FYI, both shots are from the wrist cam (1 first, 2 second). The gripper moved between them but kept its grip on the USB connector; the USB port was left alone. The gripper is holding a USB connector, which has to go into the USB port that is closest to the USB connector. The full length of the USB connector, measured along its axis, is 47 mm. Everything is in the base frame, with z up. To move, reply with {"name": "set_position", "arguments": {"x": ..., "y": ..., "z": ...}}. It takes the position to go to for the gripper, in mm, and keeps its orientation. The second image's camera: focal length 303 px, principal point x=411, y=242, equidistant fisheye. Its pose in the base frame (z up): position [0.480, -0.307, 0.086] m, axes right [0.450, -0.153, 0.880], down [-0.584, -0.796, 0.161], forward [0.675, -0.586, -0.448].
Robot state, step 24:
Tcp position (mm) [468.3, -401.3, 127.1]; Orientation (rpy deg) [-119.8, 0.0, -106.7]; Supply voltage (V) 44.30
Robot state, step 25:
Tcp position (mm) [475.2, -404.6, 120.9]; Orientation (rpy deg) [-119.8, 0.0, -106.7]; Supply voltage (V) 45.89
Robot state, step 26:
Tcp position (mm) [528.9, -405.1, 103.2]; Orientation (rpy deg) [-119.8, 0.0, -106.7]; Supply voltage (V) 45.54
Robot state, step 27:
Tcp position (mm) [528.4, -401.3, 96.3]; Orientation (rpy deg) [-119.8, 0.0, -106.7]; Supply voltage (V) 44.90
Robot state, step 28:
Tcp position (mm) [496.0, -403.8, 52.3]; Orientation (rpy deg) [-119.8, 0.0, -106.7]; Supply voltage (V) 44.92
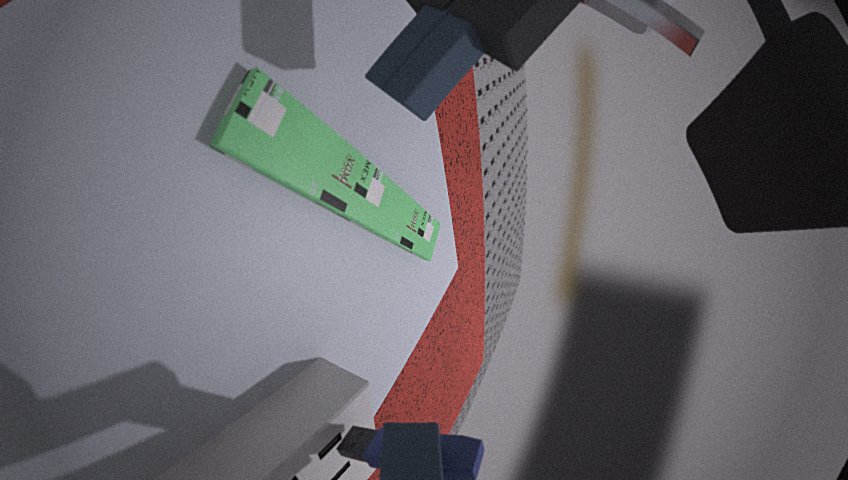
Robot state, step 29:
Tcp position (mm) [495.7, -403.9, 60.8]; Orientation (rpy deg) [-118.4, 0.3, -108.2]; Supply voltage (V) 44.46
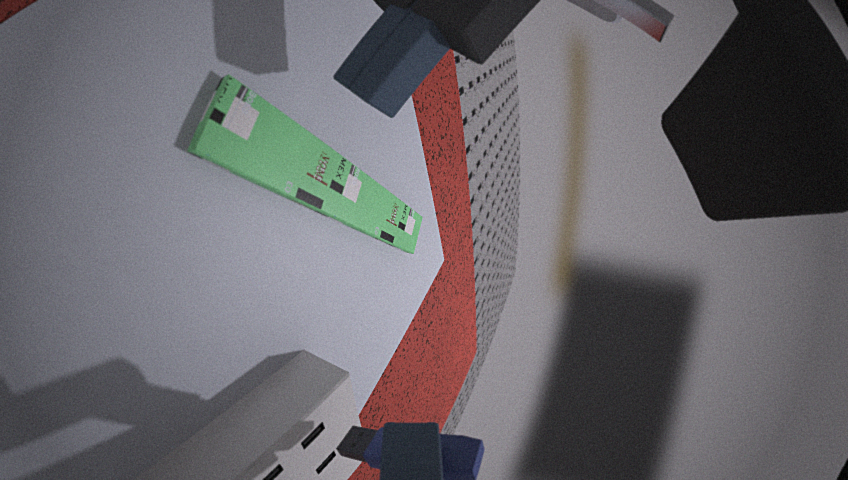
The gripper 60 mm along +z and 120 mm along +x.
{"name": "set_position", "arguments": {"x": 615.7, "y": -403.9, "z": 120.8}}
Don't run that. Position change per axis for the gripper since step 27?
[-32.7, -2.6, -35.5]
